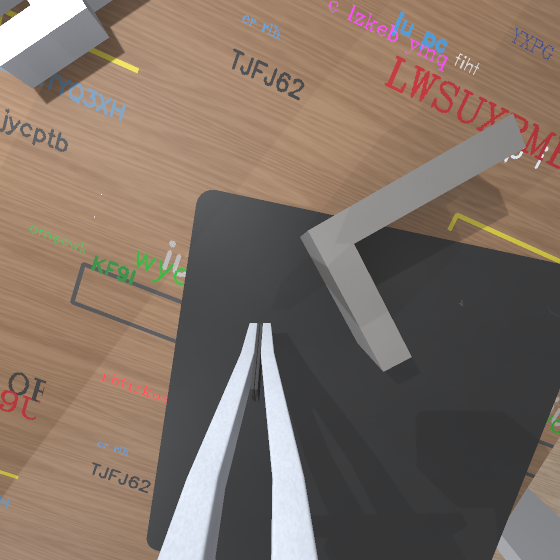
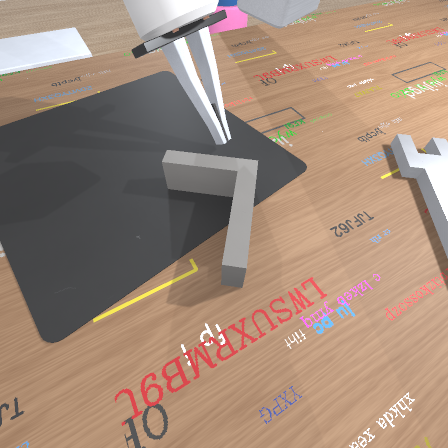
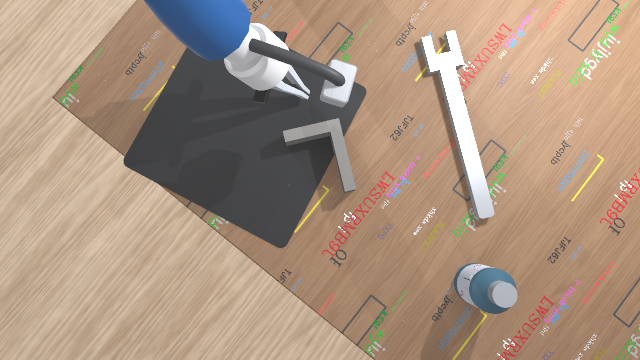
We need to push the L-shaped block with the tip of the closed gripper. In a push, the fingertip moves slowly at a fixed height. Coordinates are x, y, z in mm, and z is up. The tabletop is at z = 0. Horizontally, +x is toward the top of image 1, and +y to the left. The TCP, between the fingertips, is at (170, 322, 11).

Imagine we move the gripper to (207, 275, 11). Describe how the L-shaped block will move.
It slides along with almost no turn.

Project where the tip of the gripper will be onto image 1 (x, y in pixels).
(345, 264)

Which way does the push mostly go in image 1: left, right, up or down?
right
